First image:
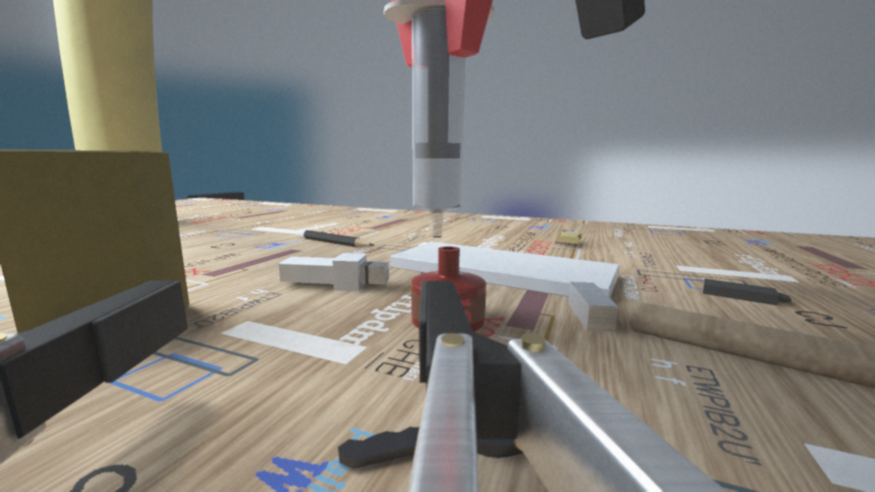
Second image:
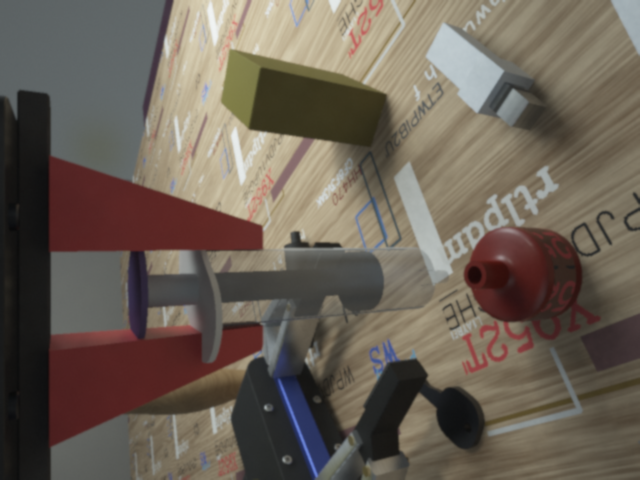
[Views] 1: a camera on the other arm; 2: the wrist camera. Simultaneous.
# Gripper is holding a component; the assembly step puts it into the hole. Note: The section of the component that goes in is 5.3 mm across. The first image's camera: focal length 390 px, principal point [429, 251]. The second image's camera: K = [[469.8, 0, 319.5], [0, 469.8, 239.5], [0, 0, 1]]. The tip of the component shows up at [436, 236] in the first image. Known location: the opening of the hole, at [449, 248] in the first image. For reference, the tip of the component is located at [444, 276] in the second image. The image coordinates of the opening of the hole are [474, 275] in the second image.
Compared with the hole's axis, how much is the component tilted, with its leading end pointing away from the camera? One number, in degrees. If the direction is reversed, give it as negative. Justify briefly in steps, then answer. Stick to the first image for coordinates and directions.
If it were straight, the component would be seen about 79° from end-on
It's seen about 78° from end-on
Its rear end leans 79 - 78 = 1° toward the camera, so its leading end points away from the camera
Answer: +1
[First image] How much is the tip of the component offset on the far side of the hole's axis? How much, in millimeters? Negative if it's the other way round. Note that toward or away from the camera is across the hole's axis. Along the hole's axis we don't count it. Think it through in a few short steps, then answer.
The first image: leading end at [436, 236], hole at [449, 248]
The second image: leading end at [444, 276], hole at [474, 275]
Let g be the gap along the axis, d the offset away from the first image's camera, and s the offset to the right in the first image
s ≈ -5.5 mm
In the first image it looks 4.9 mm out along the axis: 0.98 g + 0.22 d = 4.9
In the second image it looks 0.2 mm across the axis (down is positive): -0.72 d + 0.7 s = 0.2
Solving: g = 6.3 mm, d = -5.6 mm
Answer: -5.6
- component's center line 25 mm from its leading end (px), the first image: [437, 178]
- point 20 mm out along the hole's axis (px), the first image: [449, 203]
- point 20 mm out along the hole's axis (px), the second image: [430, 276]
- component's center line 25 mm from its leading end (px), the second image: [387, 279]
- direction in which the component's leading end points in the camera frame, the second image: [0.88, 0.00, 0.48]
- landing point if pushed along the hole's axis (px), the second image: [457, 276]
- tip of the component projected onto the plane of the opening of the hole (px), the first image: [436, 250]
